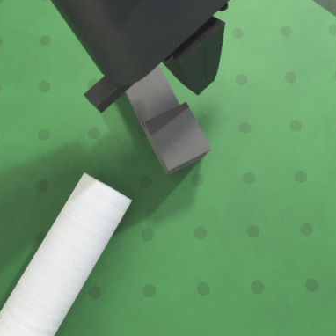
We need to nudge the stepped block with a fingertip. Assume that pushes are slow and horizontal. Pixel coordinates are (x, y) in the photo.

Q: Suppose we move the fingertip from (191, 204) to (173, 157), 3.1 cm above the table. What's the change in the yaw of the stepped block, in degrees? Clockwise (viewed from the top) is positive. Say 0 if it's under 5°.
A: 0
